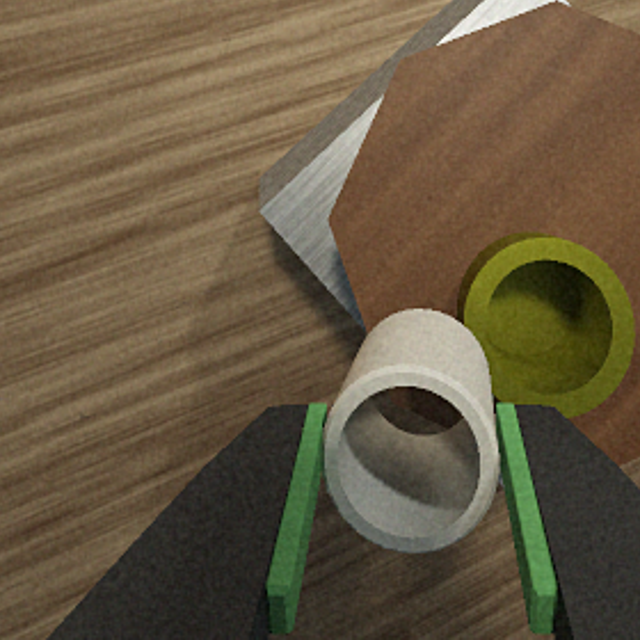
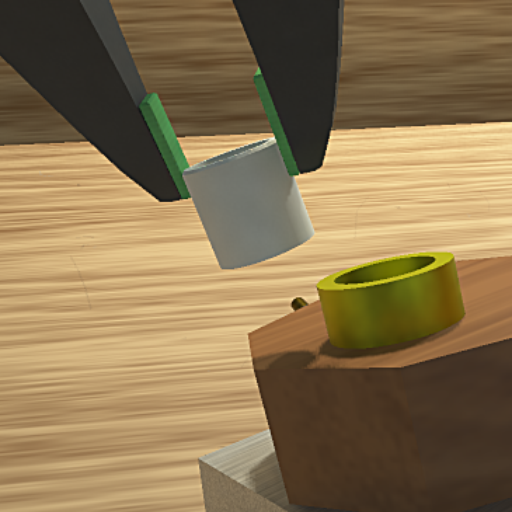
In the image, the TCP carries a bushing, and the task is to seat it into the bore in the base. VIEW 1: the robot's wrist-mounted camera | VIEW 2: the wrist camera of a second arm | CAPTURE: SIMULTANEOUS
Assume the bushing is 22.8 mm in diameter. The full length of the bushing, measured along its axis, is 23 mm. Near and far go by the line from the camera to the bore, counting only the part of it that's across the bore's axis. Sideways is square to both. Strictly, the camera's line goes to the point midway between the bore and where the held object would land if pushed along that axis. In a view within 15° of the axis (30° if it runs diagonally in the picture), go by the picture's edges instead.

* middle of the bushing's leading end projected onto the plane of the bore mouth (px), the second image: [278, 293]
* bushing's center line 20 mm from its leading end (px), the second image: [234, 165]

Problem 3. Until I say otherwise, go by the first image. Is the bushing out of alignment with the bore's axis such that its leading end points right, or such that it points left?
right

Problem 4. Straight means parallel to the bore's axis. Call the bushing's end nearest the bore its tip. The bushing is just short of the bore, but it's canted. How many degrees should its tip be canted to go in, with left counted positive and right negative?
+7.5°
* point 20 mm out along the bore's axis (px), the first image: [582, 358]
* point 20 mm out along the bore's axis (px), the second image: [365, 183]
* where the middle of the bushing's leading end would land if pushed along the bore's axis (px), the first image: [420, 359]
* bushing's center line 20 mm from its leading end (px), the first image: [409, 449]
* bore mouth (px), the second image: [384, 269]
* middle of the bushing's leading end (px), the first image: [421, 378]
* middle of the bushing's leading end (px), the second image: [267, 249]

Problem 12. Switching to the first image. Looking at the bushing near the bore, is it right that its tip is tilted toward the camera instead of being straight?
Yes

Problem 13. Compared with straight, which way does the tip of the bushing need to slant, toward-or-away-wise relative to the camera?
Away from the camera

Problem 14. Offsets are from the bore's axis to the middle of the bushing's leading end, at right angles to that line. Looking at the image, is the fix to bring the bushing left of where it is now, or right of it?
The fix is to bring it right.

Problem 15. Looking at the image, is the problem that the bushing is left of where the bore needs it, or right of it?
It's left of it.
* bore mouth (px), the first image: [549, 325]

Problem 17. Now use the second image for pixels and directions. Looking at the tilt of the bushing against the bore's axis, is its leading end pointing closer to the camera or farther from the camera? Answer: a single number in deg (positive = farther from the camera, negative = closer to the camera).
4.3

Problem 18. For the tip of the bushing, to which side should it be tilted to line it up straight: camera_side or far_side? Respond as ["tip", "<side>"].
["tip", "camera_side"]
